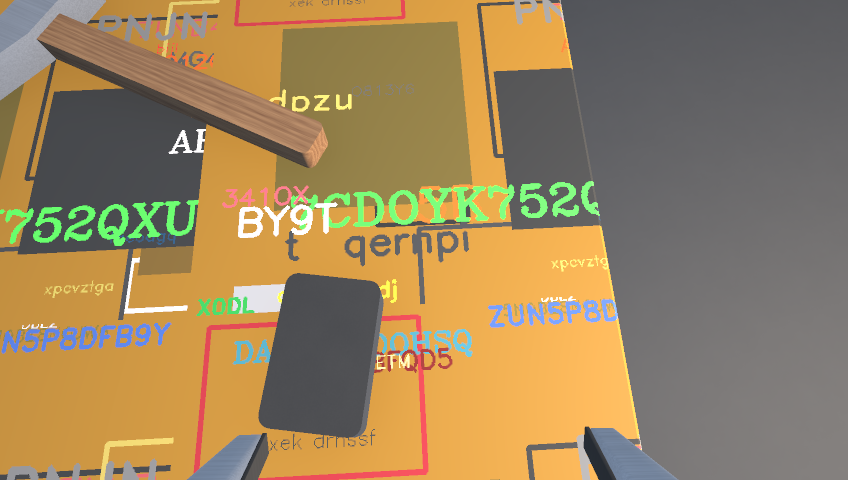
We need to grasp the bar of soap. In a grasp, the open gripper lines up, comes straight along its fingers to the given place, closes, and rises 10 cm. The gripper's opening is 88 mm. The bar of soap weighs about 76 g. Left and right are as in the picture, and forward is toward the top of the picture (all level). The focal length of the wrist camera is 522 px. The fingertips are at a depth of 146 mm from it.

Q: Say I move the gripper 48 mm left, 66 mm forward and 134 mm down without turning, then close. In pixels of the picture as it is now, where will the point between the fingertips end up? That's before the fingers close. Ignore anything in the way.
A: (339, 310)

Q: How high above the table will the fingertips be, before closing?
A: 5 mm

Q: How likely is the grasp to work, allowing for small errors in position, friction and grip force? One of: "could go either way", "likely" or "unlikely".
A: likely

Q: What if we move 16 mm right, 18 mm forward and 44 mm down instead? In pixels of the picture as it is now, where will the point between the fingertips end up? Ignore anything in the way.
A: (468, 385)

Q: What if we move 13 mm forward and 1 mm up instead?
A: (426, 390)
